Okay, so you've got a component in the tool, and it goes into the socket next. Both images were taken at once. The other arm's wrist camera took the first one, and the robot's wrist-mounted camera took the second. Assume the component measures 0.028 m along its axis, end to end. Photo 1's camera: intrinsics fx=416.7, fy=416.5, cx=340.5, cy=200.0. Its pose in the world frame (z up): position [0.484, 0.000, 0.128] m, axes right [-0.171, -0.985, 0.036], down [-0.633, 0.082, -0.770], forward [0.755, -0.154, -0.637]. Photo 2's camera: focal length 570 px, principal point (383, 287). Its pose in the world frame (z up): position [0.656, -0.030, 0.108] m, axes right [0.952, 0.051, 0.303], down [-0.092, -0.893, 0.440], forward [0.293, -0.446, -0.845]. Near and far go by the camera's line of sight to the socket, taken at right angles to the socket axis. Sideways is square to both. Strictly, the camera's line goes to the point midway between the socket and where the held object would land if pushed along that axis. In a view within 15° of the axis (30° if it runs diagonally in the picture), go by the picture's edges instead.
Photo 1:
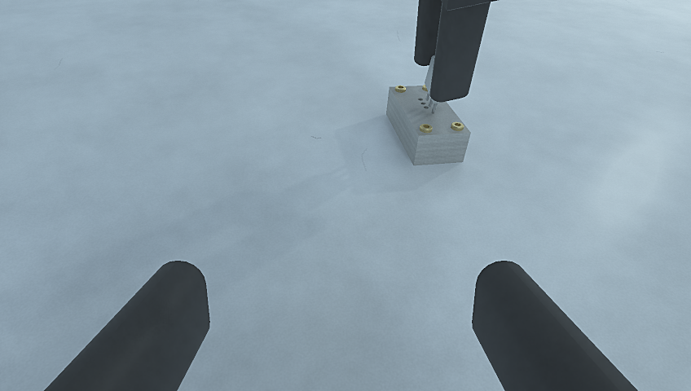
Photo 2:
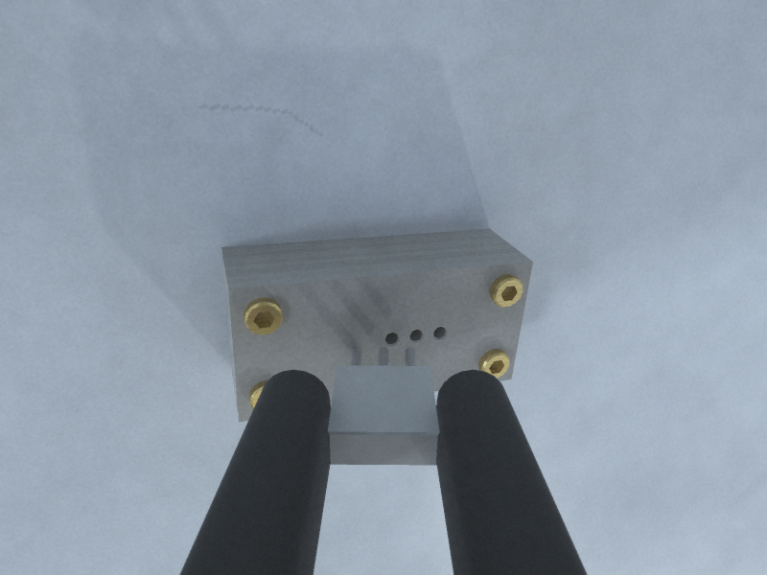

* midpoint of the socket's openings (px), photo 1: (423, 103)
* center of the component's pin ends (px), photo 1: (430, 105)
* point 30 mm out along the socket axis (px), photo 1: (432, 51)
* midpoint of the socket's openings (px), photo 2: (416, 336)
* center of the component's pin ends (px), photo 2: (383, 351)
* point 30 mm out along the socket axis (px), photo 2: (485, 436)
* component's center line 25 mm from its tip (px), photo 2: (383, 436)
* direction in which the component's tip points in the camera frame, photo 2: [0.00, -0.41, 0.91]
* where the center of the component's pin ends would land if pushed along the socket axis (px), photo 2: (380, 346)
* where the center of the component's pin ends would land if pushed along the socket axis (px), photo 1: (429, 109)
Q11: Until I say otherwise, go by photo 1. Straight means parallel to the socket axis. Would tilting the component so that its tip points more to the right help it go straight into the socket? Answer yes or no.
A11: yes
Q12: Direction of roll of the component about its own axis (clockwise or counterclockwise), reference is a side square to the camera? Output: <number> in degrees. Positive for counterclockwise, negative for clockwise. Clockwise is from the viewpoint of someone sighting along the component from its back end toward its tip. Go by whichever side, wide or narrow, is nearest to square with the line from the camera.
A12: 30
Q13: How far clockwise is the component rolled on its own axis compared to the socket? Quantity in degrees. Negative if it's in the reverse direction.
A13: -2
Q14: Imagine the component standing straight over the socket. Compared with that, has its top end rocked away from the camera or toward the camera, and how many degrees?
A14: Toward the camera, 17 degrees.
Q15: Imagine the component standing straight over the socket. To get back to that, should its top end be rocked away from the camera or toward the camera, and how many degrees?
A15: Away from the camera, 17 degrees.
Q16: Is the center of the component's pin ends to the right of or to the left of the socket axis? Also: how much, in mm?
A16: right, 4.1 mm
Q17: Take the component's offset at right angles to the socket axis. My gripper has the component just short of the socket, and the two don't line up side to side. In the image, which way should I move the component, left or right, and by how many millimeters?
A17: Left, 4.1 mm
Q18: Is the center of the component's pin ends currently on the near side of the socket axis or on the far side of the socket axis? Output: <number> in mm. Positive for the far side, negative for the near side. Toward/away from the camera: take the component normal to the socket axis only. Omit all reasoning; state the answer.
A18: -6.3
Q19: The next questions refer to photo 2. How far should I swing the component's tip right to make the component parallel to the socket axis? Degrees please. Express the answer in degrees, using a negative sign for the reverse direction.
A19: -14
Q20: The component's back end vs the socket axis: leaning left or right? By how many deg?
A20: left, 14°
